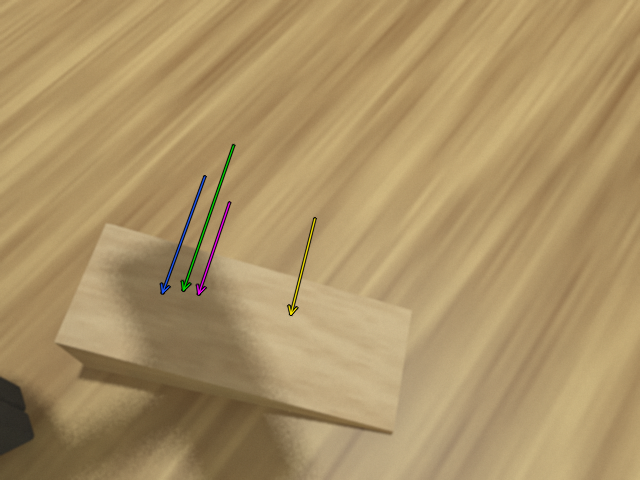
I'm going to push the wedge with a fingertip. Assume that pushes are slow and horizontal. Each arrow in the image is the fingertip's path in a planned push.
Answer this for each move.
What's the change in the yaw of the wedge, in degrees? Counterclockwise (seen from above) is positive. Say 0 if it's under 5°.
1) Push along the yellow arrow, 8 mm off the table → -26
